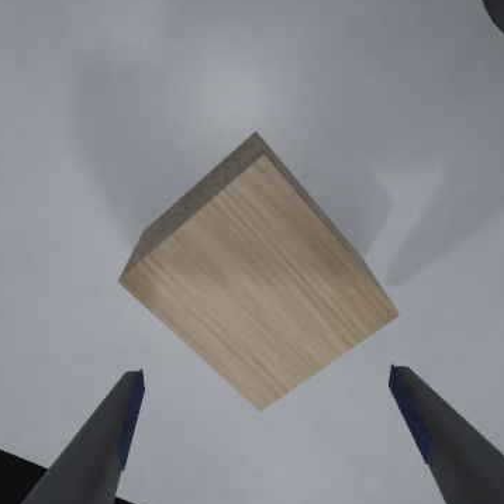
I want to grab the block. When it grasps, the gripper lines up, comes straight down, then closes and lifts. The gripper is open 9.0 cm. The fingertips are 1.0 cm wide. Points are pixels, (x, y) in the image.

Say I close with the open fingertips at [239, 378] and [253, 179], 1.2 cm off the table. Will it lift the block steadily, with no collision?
No.
